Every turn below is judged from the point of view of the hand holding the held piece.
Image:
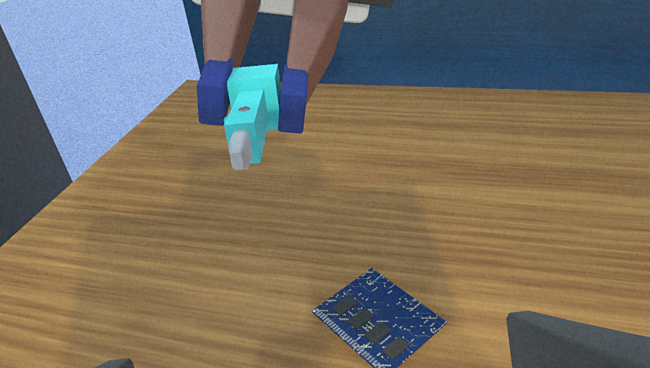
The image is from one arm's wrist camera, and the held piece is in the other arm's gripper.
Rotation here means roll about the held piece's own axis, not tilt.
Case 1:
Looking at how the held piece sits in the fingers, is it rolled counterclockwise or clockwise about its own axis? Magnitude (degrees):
Clockwise, 12°
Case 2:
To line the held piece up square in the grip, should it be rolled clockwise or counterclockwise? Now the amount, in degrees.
Counterclockwise, 12°
